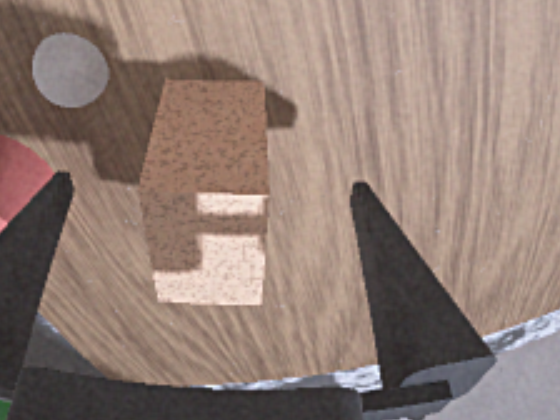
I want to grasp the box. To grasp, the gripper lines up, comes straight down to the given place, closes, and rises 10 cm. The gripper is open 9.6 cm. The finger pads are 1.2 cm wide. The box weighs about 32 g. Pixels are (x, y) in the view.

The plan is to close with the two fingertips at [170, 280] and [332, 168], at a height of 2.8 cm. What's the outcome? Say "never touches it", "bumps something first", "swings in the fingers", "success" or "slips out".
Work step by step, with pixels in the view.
Way in: clear.
The fingers overlap it by 2.9 cm from their tips.
They meet a corner or a slope.
That's too steep for friction to hold.
Answer: slips out
